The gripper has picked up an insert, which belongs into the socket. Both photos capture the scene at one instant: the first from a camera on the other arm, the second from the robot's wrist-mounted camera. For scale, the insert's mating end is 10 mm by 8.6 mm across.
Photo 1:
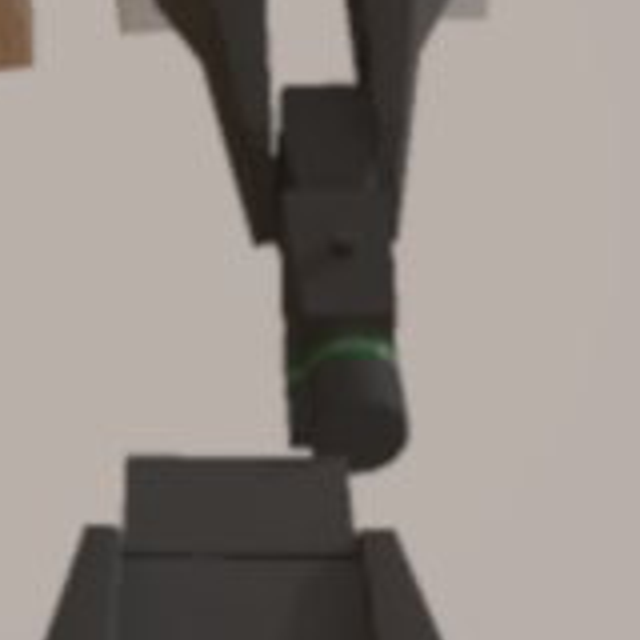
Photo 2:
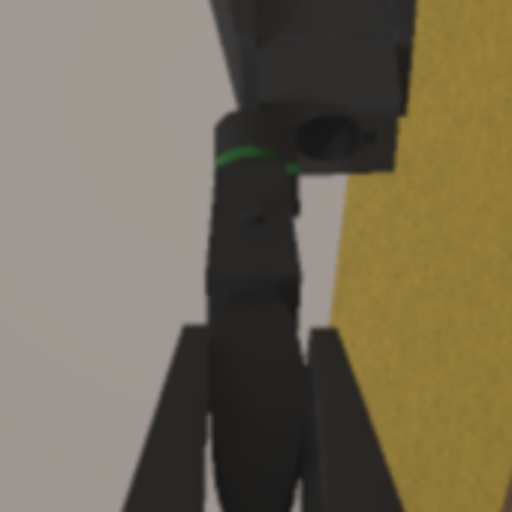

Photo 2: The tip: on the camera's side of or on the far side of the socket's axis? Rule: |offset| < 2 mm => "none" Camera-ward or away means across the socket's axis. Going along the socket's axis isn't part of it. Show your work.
Photo 2: tip at (248, 130), socket at (329, 139)
Photo 1: tip at (358, 439), socket at (233, 521)
Let g be the gap along the axis, d the offset away from photo 2's camera, and s the offset to the right in photo 2
s ≈ -10.0 mm
In photo 2 it looks -1.8 mm out along the axis: 0.76 g + 0.65 d + 0.03 s = -1.8
In photo 1 it looks 6.4 mm out along the axis: 0.71 g - 0.7 d + 0.05 s = 6.4
Solving: g = 3.5 mm, d = -6.4 mm
Answer: Camera's side
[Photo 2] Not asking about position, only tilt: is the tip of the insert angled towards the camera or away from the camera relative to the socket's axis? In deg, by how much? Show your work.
If it were straight, the insert would be seen about 49° from end-on
It's seen about 49° from end-on
Its tail end leans 49 - 49 = 0°
Answer: 0 degrees
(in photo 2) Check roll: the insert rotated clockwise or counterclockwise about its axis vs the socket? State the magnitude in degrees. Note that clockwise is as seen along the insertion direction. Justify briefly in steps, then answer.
Across its tip, its midline runs from (209, 131) to (287, 129)
Matched to the socket, that would run from (209, 132) to (287, 128)
So it's rolled about 2° clockwise
Answer: 2 degrees clockwise
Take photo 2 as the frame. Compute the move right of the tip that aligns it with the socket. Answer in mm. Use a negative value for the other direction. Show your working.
Tip at (248, 130), socket at (329, 139)
Gap along the axis ≈ 3.4 mm
Pushed straight in, it lands at (248, 109)
Its miss has a component of 79.6 px left
Scale that way ≈ 7.98 px/mm
Offset = 79.6 / 7.98 = 10.0 mm
Answer: 10.0
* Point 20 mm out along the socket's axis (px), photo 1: (228, 365)
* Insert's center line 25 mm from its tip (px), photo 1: (334, 258)
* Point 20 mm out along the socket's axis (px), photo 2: (338, 268)
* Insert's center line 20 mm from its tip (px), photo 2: (252, 266)
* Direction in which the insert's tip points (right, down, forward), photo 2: [-0.01, -0.73, 0.68]
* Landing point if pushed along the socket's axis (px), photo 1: (362, 468)
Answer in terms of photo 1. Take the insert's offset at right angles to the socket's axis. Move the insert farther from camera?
Yes
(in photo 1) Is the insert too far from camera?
No
